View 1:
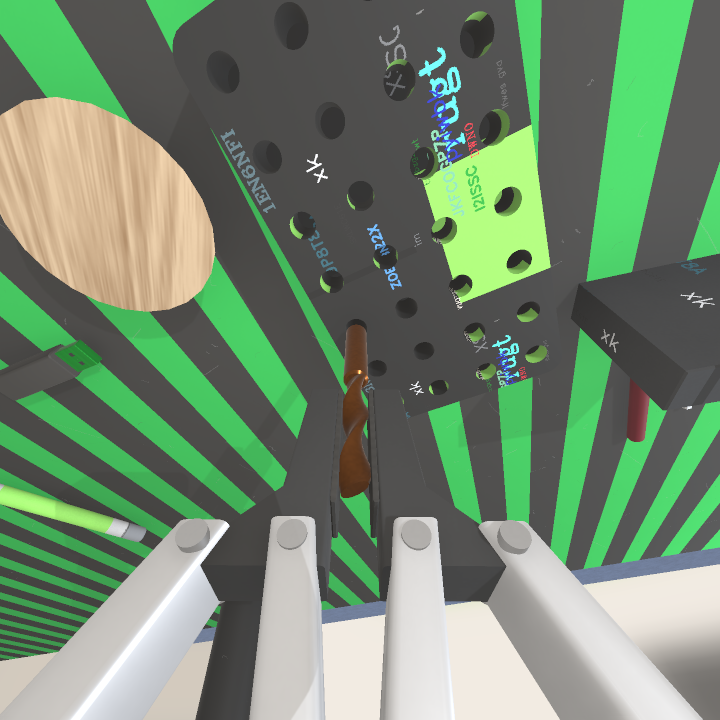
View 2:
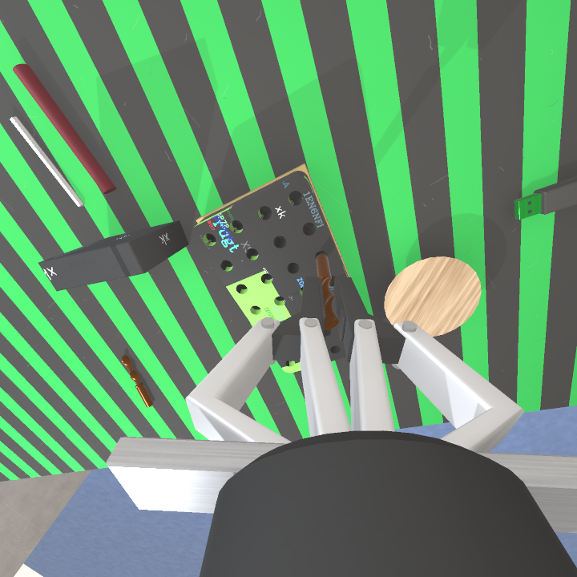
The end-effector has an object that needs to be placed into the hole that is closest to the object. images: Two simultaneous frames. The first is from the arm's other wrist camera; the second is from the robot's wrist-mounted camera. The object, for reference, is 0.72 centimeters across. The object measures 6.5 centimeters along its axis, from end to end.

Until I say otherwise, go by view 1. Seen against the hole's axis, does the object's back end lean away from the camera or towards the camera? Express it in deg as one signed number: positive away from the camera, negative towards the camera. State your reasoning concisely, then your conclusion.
If it were straight, the object would be seen about 28° from end-on
It's seen about 28° from end-on
Its back end leans 28 - 28 = 0°
Final answer: 0

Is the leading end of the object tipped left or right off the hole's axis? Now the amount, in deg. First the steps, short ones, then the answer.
Leading end at [356, 332]
50 mm back along its center line: [355, 435]
If it were straight, that would be at [355, 435]
The difference has a component of 0.0 px left
At about 4.31 px/mm, that's 0.0 / 4.31 = 0.0 mm
Its back end leans asin(0.0 / 50) = 0° that way
Final answer: 0°

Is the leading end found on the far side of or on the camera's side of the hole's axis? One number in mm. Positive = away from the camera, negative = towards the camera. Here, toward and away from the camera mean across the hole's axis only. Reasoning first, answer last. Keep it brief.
View 1: leading end at [356, 332], hole at [356, 328]
View 2: leading end at [321, 258], hole at [321, 256]
Let g be the gap along the axis, d the offset away from view 1's camera, and s the offset to the right in view 1
s ≈ 0.0 mm
In view 1 it looks 1.4 mm out along the axis: 0.47 g + 0.89 d = 1.4
In view 2 it looks 1.2 mm out along the axis: 0.42 g - 0.89 d - 0.18 s = 1.2
Solving: g = 2.9 mm, d = 0.0 mm
Final answer: 0.0

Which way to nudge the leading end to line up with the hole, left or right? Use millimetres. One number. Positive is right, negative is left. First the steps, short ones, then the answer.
Leading end at [356, 332], hole at [356, 328]
Gap along the axis ≈ 2.9 mm
Pushed straight in, it lands at [356, 328]
Its miss has a component of 0.0 px left
Scale that way ≈ 2.75 px/mm
Offset = 0.0 / 2.75 = 0.0 mm
Final answer: 0.0
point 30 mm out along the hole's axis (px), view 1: [355, 377]
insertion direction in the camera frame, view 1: [0.00, -0.56, 0.83]
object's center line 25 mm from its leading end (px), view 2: [324, 278]
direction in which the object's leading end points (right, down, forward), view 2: [0.04, -0.53, 0.85]
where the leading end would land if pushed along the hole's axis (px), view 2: [321, 256]
